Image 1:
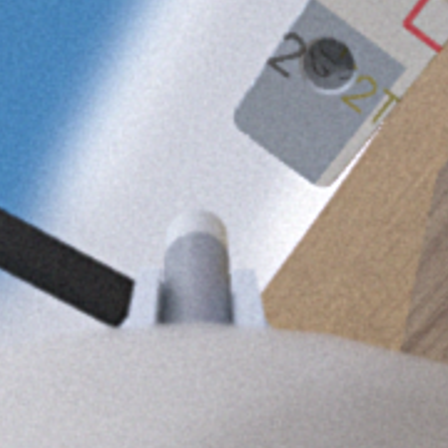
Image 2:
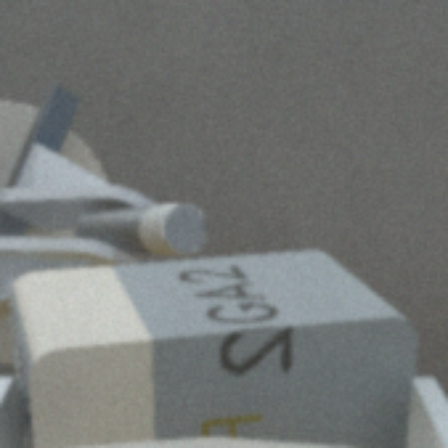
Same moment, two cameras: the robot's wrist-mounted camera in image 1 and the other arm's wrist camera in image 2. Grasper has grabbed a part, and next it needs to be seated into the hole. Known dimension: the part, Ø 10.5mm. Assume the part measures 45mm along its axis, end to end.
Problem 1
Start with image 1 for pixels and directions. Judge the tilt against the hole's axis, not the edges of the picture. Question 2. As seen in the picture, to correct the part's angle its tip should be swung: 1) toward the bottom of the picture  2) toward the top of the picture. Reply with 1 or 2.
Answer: 2

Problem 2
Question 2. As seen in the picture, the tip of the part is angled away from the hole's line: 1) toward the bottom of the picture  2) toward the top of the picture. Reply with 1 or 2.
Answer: 1

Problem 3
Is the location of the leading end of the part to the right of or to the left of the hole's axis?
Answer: Left

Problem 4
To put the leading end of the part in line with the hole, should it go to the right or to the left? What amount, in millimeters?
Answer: 7 mm right

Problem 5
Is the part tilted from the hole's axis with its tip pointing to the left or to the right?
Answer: Left

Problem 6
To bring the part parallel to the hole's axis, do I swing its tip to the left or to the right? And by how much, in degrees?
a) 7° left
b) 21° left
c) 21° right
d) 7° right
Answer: c

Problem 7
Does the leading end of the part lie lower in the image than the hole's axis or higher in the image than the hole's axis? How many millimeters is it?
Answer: 13 mm lower

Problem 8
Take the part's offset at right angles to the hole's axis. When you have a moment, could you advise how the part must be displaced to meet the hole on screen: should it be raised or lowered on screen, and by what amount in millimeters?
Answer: Raised, 13 mm
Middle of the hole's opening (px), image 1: (327, 65)
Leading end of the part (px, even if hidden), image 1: (197, 237)
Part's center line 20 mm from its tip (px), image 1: (196, 286)
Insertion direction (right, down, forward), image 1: [0.35, -0.49, 0.80]
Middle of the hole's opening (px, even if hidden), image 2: (177, 330)
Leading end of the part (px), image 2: (185, 229)
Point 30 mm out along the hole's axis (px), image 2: (139, 271)
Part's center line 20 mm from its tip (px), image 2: (140, 230)
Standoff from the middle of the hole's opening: 56 mm
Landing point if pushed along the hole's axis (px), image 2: (267, 324)
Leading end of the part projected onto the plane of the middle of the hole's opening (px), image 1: (292, 117)

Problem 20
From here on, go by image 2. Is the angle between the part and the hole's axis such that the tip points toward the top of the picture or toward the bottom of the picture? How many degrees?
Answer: 14° up

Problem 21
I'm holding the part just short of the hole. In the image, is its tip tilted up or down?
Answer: Up

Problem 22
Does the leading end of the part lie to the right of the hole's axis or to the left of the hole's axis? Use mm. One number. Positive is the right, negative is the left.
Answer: +15

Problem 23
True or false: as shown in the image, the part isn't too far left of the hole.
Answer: True
